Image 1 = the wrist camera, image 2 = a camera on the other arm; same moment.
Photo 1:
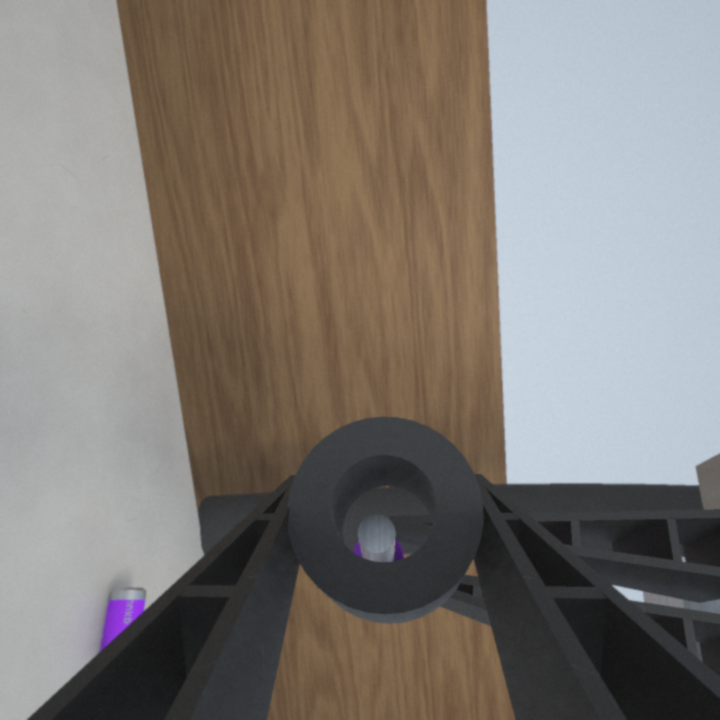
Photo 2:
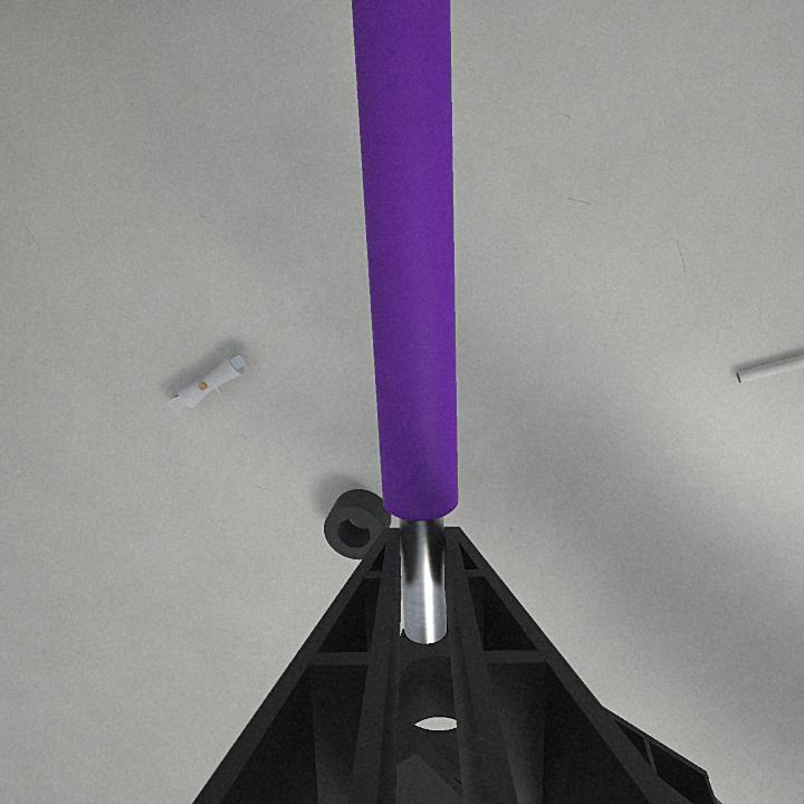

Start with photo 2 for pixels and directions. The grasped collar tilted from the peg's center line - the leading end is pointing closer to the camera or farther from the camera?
closer
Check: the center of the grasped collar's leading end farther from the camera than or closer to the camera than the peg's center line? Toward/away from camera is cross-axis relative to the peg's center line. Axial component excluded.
closer
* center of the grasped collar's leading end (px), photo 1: [387, 530]
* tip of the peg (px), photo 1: [376, 533]
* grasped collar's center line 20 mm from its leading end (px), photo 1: [383, 506]
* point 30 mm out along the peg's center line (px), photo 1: [374, 499]
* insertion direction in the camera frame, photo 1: [0.04, 0.52, 0.86]
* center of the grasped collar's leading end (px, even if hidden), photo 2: [437, 690]
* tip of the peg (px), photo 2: [425, 628]
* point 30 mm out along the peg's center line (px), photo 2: [429, 729]
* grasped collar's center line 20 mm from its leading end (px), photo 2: [440, 752]
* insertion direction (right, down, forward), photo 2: [-0.05, -0.95, -0.32]
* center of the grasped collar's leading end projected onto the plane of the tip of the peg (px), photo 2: [436, 638]
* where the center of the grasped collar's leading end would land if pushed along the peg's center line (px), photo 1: [387, 544]
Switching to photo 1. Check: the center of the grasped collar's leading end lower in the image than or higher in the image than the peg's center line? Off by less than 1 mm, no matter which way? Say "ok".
lower
